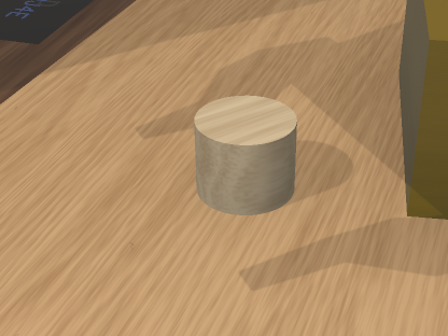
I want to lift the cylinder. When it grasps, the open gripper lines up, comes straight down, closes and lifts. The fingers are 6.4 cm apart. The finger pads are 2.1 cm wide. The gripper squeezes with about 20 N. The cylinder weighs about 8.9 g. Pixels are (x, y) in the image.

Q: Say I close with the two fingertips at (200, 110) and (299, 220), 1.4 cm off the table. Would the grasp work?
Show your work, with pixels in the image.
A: Way in: clear.
The fingers overlap it by 0.9 cm from their tips.
Width at the pads: 2.8 cm
Once gripped, the pads press on it head-on.
Weight: about 8.9 g
Center of mass: (245, 153), 0.3 cm horizontally from the middle of where it's gripped
The pads can hold that.
Answer: Yes.
